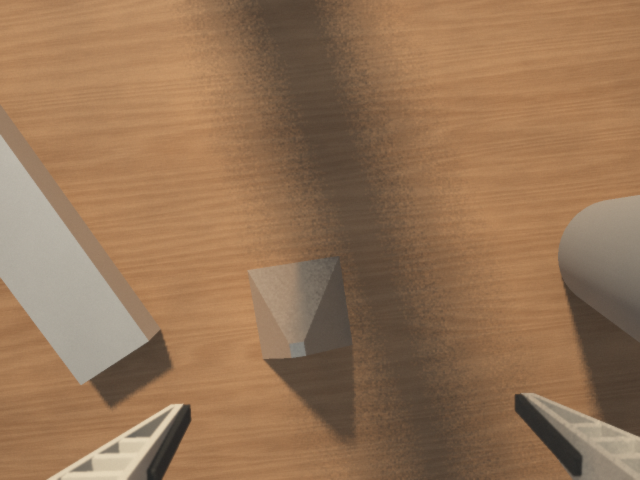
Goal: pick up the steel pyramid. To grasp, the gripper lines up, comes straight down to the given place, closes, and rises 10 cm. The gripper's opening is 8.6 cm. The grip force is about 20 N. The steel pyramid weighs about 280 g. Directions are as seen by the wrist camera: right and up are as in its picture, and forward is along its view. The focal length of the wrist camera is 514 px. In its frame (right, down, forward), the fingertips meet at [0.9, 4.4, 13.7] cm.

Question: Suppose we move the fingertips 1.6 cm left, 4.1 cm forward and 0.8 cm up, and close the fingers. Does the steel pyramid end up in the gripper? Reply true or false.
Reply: true
